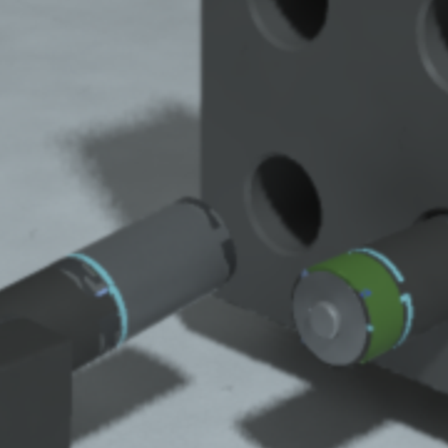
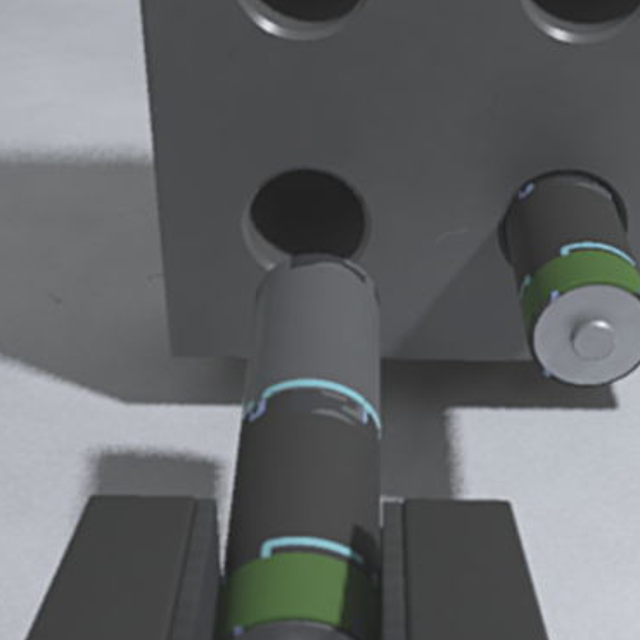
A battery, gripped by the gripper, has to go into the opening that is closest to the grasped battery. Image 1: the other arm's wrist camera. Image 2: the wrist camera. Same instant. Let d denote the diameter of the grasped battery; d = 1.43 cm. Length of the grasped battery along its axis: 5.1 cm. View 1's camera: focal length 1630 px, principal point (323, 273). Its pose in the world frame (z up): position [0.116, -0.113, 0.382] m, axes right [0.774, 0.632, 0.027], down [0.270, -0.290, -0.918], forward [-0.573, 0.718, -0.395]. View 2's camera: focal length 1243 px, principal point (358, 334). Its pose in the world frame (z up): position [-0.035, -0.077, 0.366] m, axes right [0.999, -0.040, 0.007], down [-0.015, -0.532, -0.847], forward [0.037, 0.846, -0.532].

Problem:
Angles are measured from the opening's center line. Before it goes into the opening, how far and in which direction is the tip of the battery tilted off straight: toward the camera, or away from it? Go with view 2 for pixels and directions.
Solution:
7.8° toward the camera

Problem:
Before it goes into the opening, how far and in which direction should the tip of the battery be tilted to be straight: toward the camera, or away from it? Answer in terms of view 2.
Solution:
7.8° away from the camera

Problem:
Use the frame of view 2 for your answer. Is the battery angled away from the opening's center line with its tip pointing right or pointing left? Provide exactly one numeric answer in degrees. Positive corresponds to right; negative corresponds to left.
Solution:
-0.7

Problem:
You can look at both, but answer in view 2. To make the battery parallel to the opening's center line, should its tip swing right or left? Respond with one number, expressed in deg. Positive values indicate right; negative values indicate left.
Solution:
0.7

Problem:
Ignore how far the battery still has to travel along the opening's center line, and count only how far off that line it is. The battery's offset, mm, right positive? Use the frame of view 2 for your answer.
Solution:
2.2 mm
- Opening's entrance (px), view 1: (282, 205)
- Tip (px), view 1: (203, 241)
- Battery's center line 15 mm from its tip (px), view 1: (126, 282)
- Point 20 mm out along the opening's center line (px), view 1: (187, 239)
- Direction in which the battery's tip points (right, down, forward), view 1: [0.67, -0.40, 0.63]
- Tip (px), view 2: (317, 301)
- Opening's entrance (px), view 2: (306, 225)
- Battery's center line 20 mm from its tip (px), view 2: (310, 422)
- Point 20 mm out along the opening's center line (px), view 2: (298, 305)
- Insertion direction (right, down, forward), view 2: [0.01, -0.53, 0.85]
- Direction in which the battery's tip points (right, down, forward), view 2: [0.01, -0.64, 0.77]
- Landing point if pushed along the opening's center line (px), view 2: (323, 226)
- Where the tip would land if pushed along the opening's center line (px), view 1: (292, 208)

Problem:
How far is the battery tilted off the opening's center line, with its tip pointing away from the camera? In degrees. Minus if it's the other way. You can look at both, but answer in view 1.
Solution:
-3.9
